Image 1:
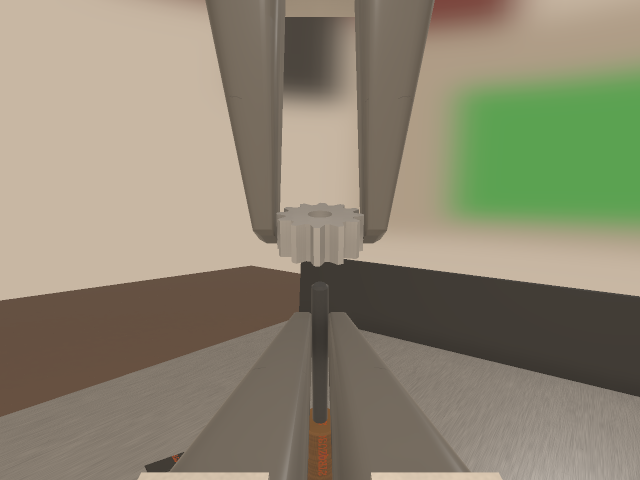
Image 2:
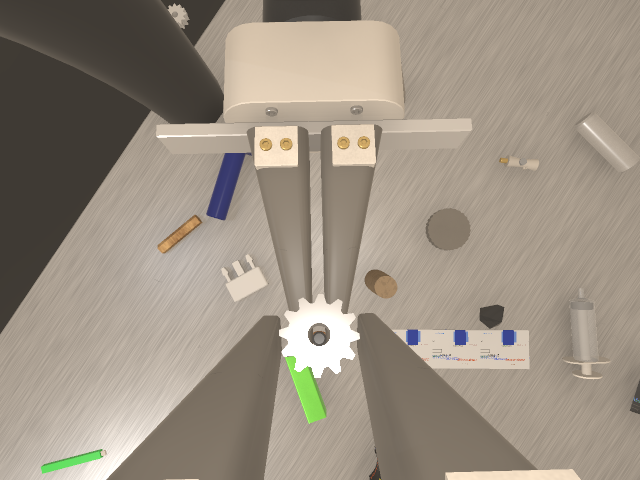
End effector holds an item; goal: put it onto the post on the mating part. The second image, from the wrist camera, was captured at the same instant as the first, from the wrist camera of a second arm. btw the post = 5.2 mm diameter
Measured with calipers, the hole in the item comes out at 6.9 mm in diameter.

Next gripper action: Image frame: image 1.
It's lined up and straight, so slide it straight on.
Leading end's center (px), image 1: [319, 248]
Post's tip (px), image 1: [319, 284]
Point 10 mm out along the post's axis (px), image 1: [319, 253]
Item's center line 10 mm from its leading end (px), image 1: [319, 215]
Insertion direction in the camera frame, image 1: [0.00, 0.94, 0.35]
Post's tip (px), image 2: [319, 338]
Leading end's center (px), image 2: [319, 336]
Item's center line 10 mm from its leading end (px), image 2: [319, 334]
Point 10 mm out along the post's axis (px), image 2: [319, 336]
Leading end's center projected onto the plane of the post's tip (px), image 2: [319, 338]
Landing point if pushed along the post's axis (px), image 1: [319, 284]
